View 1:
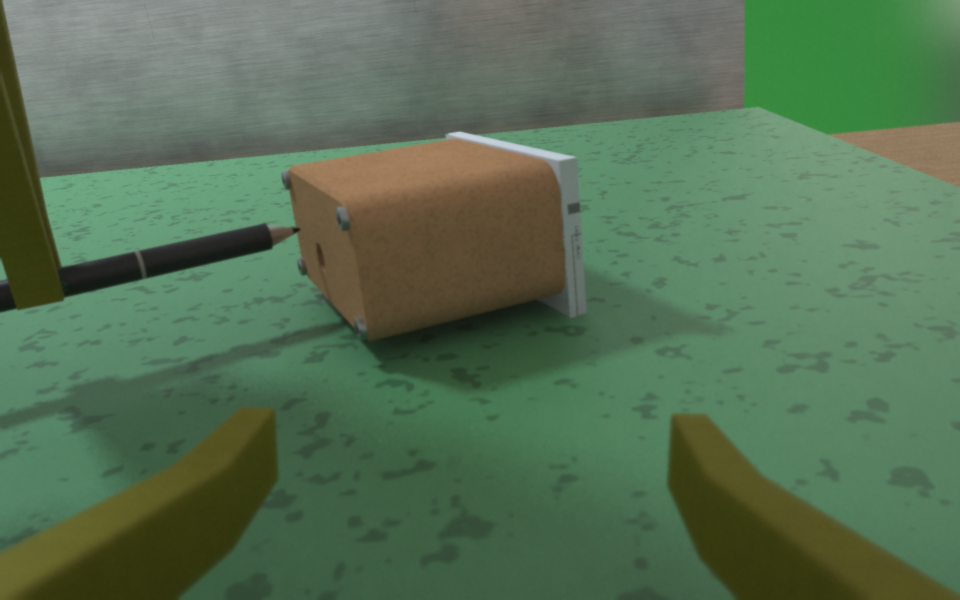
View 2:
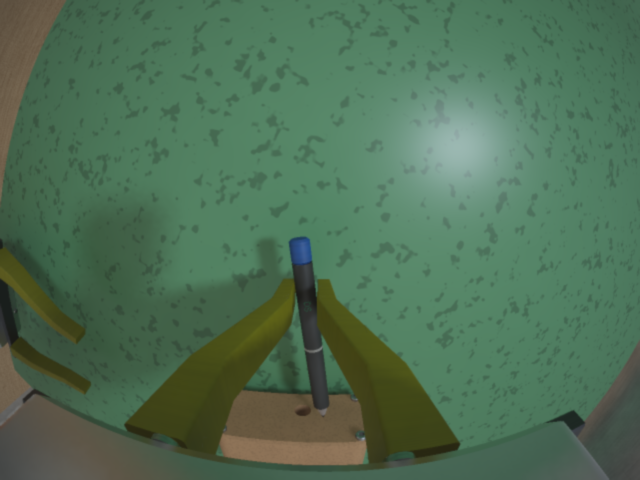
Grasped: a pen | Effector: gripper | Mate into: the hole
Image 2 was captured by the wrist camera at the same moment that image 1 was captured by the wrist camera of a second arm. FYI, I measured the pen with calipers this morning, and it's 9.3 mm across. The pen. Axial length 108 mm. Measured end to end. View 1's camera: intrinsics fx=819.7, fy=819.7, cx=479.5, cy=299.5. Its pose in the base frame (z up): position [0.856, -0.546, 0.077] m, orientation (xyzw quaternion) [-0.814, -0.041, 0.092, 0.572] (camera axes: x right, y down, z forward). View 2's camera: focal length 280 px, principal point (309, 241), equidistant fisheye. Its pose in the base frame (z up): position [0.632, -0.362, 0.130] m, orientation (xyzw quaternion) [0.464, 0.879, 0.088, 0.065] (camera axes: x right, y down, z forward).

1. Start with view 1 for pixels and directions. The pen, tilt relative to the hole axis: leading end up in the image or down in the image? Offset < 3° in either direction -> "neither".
neither
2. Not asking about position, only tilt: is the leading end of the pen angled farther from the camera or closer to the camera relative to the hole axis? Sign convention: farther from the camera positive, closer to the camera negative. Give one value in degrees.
7
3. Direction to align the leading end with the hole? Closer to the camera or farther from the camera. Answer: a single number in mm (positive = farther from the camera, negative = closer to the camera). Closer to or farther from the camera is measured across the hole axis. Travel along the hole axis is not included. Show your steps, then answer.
View 1: leading end at (299, 229), hole at (320, 257)
View 2: leading end at (323, 416), hole at (302, 410)
Let g be the gap along the axis, d the offset away from view 1's camera, and s the offset downward in view 1
s ≈ -10.8 mm
In view 1 it looks 4.9 mm out along the axis: 0.98 g + 0.18 d = 4.9
In view 2 it looks 12.1 mm across the axis (right is positive): 0.98 d - 0.18 s = 12.1
Solving: g = 3.1 mm, d = 10.4 mm
Answer: -10.4
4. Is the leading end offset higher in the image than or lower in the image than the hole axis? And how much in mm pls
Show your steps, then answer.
Leading end at (299, 229), hole at (320, 257)
Gap along the axis ≈ 3.1 mm
Pushed straight in, it lands at (308, 227)
Its miss has a component of 31.5 px up in the image
Scale that way ≈ 2.91 px/mm
Offset = 31.5 / 2.91 = 10.8 mm
Answer: 10.8 mm higher
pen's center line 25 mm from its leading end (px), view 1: (228, 245)
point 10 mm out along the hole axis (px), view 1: (291, 263)
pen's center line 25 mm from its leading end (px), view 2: (319, 387)
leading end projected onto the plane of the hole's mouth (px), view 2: (323, 419)
